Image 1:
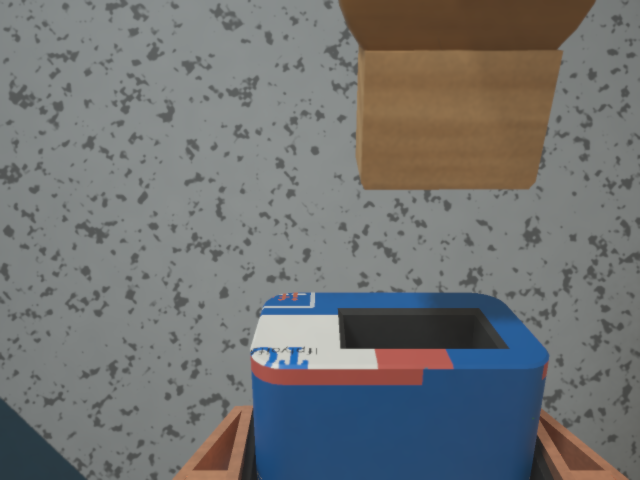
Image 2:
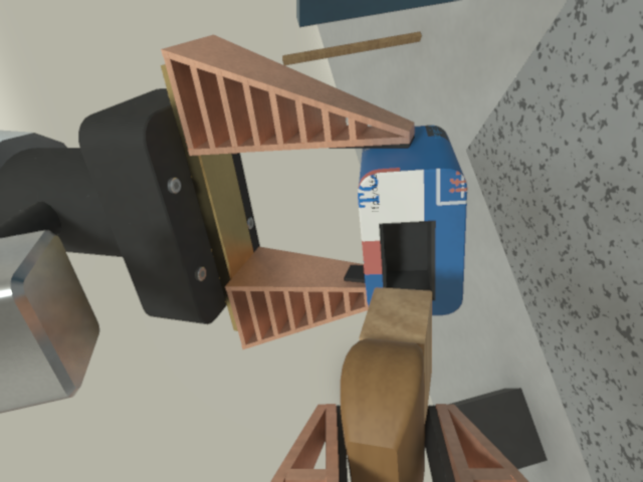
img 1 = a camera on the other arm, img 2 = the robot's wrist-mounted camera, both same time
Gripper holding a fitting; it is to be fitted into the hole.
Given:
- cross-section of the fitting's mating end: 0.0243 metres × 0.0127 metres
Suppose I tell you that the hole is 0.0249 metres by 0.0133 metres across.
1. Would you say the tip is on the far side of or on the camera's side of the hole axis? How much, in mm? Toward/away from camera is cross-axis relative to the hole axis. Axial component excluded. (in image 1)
1.8 mm to the camera's side

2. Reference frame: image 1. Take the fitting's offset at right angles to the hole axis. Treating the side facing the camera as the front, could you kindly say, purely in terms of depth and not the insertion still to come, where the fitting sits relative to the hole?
In front of it

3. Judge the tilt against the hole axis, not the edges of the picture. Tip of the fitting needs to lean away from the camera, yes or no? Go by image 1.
No

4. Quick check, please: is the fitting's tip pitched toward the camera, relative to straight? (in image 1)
No

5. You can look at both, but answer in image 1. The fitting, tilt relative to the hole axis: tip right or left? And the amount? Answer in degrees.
2° left

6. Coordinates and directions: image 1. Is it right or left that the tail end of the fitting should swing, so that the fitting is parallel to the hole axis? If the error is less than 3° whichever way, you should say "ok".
ok

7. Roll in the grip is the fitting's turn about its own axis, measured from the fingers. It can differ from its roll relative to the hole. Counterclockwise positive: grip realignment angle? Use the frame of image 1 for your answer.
-7°

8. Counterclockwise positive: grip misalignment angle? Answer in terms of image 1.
+7°
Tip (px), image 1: [437, 176]
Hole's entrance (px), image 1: [416, 326]
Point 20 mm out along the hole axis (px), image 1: [423, 214]
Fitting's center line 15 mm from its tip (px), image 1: [448, 71]
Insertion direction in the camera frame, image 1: [0.00, 0.96, 0.30]
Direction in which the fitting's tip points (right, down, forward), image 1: [0.00, 0.89, 0.45]
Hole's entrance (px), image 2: [408, 263]
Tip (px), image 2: [404, 328]
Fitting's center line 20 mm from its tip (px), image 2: [392, 392]
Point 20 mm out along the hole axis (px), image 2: [412, 307]
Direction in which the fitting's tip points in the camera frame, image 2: [0.27, -0.51, 0.82]
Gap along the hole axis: 26.6 mm
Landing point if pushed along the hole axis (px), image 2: [400, 267]
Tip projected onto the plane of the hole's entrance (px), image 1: [426, 332]
